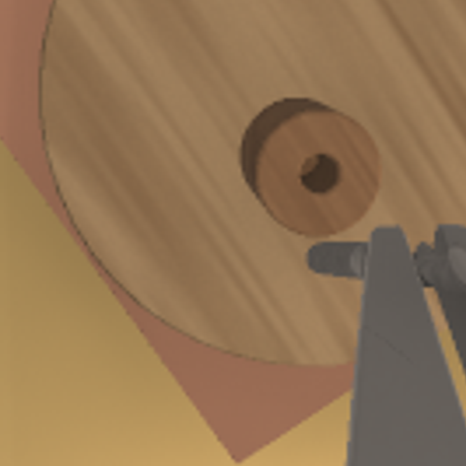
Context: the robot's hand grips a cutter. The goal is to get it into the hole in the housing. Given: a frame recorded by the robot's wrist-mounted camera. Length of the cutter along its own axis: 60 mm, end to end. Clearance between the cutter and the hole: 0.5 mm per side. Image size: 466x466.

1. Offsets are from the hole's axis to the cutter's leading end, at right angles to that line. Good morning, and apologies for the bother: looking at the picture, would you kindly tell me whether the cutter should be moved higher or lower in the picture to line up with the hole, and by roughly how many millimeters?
Higher, by 10.5 mm
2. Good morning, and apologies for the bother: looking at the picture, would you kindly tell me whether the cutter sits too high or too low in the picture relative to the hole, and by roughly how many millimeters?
Too low, by 10.5 mm
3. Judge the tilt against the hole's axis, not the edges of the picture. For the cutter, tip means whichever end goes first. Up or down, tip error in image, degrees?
Down 12.1°
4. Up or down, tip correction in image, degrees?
Up 12.1°
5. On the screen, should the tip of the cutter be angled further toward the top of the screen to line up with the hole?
Yes
